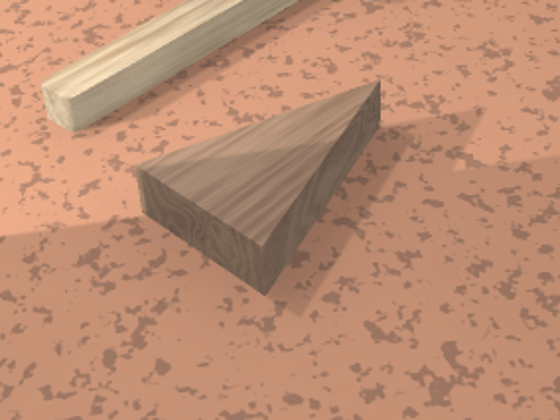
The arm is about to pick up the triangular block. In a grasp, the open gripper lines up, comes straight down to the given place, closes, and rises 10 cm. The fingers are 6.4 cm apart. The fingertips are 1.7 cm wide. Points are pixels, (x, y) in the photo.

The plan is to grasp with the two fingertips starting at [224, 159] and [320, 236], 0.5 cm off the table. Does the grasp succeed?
Yes
